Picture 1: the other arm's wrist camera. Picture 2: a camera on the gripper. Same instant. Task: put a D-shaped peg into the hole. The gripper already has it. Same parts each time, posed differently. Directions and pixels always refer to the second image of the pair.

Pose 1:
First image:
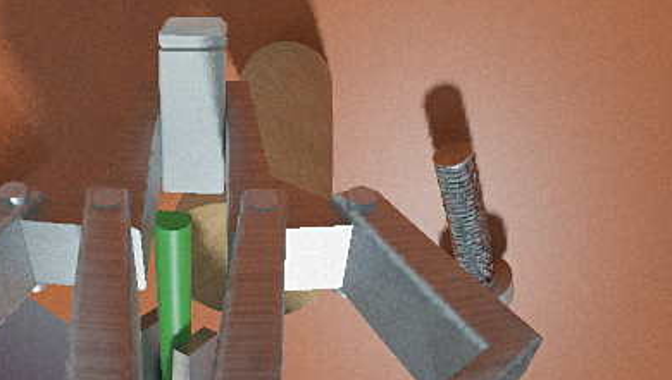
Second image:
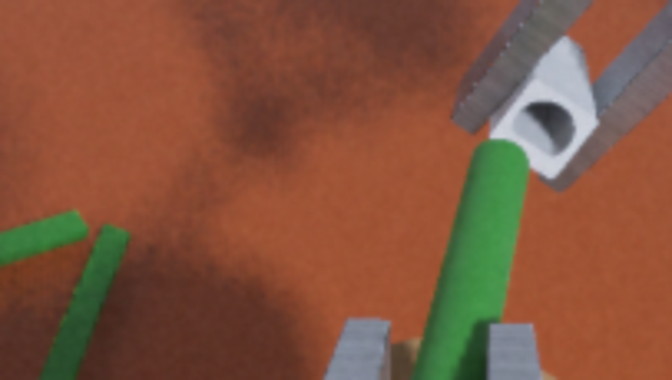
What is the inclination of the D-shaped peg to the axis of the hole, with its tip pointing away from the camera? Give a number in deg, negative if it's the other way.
-6.6
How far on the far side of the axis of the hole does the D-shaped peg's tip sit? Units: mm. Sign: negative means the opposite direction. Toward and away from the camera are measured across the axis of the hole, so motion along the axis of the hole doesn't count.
0

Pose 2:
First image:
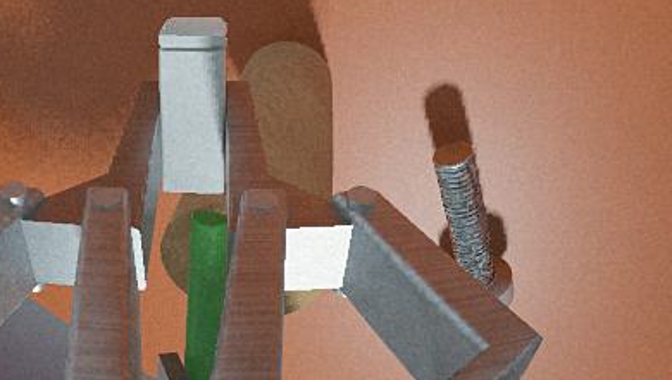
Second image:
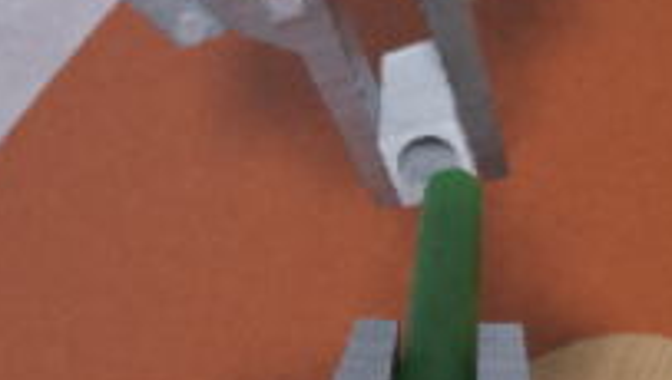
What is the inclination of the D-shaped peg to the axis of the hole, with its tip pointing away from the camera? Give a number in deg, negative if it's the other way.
4.2
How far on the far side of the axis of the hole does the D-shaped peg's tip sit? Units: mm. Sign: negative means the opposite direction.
0

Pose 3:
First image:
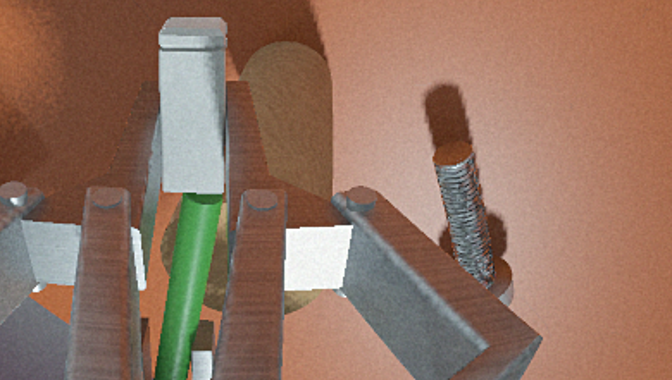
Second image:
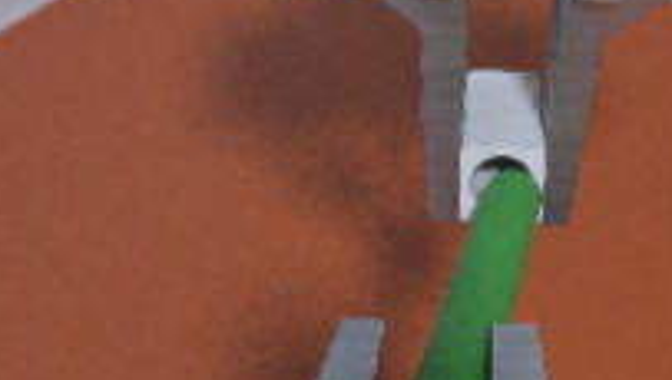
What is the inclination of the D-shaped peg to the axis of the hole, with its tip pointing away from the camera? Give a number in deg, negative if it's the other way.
-0.4
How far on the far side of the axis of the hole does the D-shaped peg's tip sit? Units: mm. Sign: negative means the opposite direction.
0

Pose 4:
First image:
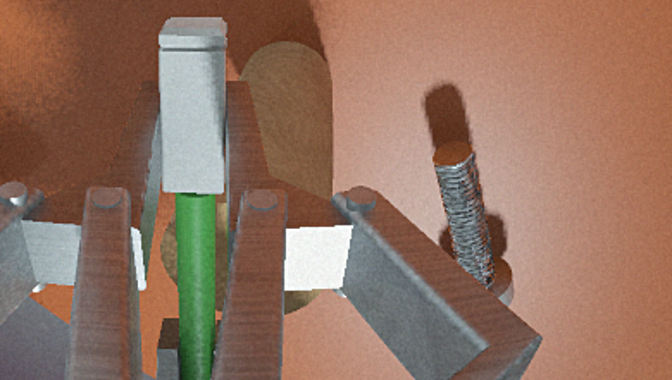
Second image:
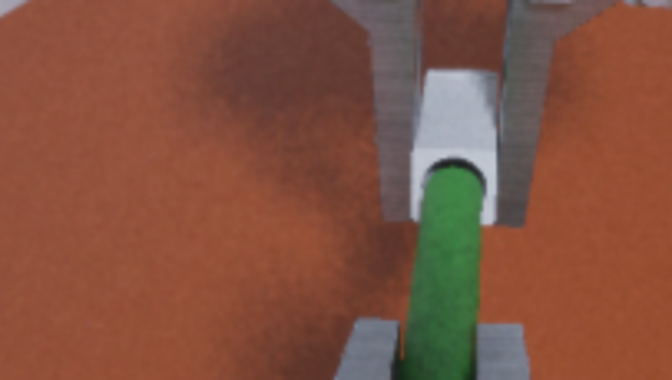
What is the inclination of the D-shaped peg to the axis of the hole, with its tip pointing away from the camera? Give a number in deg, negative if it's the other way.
0.0
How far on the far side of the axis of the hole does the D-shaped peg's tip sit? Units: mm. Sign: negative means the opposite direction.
0

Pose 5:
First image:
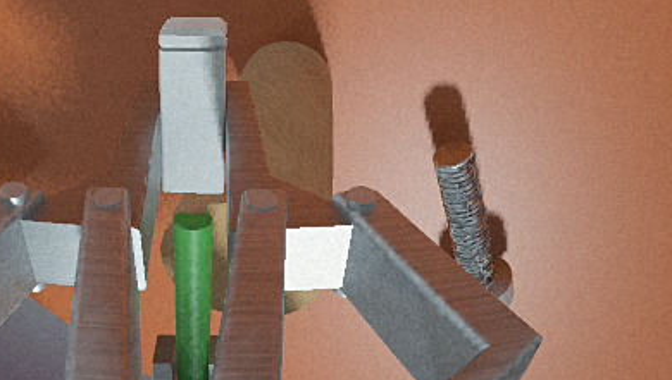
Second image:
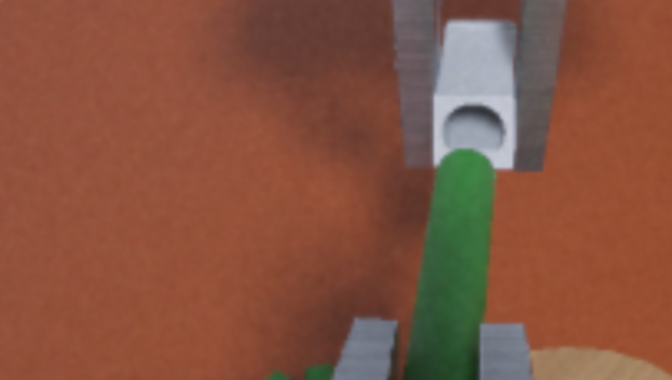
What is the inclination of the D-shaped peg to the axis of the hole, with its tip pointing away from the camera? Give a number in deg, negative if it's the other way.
-2.3
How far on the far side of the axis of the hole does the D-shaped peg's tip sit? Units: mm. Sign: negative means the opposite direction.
1

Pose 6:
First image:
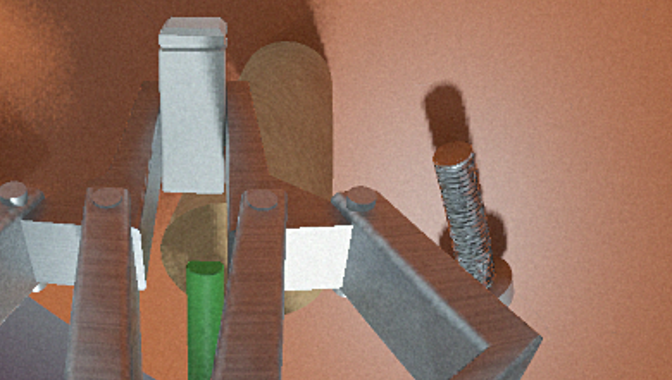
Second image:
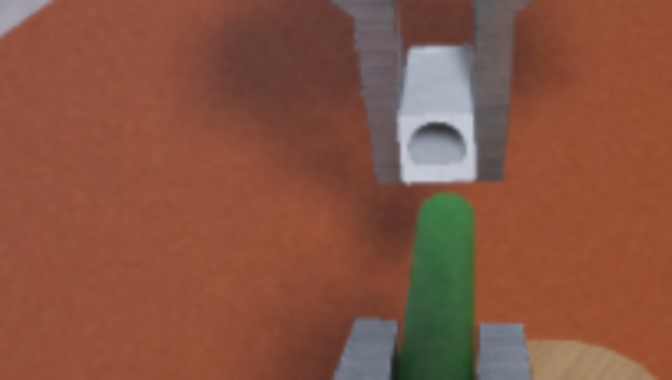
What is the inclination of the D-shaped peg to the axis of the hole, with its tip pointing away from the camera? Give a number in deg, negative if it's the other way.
6.4
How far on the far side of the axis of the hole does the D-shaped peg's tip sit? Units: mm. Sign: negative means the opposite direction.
0
